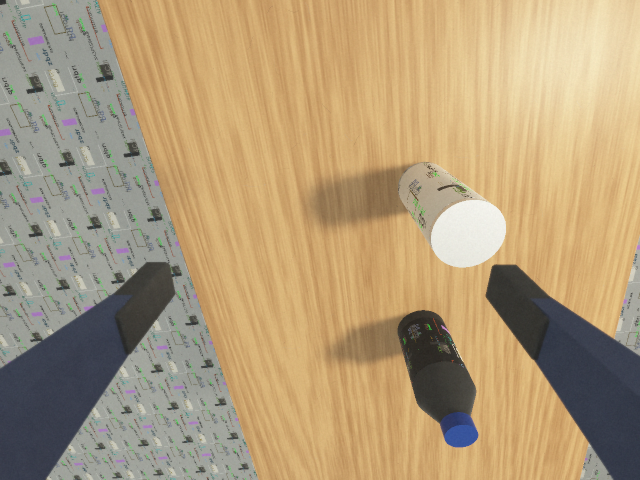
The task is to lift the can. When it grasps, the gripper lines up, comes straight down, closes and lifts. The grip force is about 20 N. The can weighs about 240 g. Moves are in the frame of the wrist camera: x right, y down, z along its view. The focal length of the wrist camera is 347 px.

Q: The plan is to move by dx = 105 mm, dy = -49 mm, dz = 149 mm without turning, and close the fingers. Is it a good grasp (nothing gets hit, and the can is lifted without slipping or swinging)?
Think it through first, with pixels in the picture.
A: Open fingertips: [389, 193] and [530, 193]
Their height above the table: 106 mm
Way in: clear.
The fingers overlap it by 28 mm from their tips.
They meet a corner or a slope.
That's too steep for friction to hold.
Answer: No
